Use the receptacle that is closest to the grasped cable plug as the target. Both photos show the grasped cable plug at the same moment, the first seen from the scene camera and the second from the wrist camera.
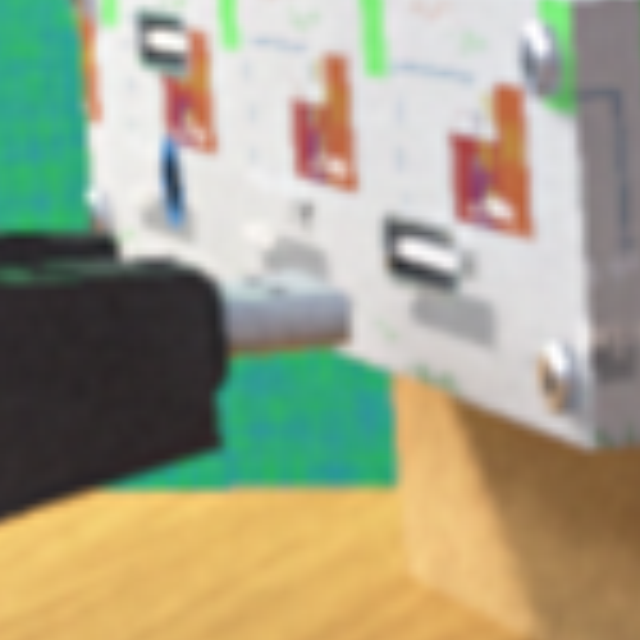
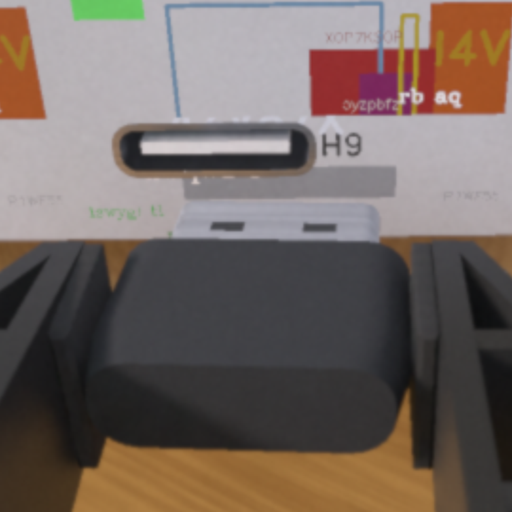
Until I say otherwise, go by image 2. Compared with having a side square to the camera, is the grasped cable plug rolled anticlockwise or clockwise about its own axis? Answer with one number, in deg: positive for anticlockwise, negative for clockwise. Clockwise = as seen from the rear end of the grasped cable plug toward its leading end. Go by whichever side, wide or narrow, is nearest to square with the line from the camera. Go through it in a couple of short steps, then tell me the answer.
Across its leading end, its midline runs from [181, 219] to [379, 222]
Square to the camera, that would run from [181, 199] to [377, 241]
So it's rolled about 13° anticlockwise
=> 13
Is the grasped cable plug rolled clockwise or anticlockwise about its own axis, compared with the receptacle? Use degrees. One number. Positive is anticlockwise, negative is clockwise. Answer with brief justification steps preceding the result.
Across its leading end, its midline runs from [181, 219] to [379, 222]
Matched to the receptacle, that would run from [181, 218] to [379, 222]
So it's rolled about 0°
=> 0
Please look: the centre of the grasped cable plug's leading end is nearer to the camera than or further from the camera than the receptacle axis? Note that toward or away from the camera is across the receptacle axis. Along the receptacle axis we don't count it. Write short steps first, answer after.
Image 2: leading end at [280, 220], receptacle at [214, 150]
Image 1: leading end at [326, 307], receptacle at [420, 256]
Let g be the gap along the axis, d the offset away from image 2's camera, and s the offset to the right in image 2
s ≈ 8.7 mm
In image 2 it looks 5.9 mm out along the axis: 0.46 g + 0.89 d - 0.07 s = 5.9
In image 1 it looks 9.1 mm out along the axis: 0.96 g + 0.09 d - 0.27 s = 9.1
Solving: g = 11.8 mm, d = 1.2 mm
=> further
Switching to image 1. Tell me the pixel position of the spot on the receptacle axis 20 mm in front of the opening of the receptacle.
[215, 277]
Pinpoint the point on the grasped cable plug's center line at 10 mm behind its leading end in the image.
[220, 318]
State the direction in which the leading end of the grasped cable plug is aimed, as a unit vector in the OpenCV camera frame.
[0.97, -0.11, 0.21]
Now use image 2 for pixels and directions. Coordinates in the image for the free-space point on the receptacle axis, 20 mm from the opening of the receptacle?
[194, 237]
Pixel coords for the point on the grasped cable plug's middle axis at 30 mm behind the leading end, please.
[243, 397]
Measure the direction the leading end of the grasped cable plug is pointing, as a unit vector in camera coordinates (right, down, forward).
[0.05, -0.54, 0.84]
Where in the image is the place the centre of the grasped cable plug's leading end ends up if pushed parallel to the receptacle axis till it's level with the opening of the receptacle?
[284, 170]
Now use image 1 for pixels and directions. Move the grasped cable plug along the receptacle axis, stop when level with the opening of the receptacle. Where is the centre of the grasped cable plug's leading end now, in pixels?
[448, 294]
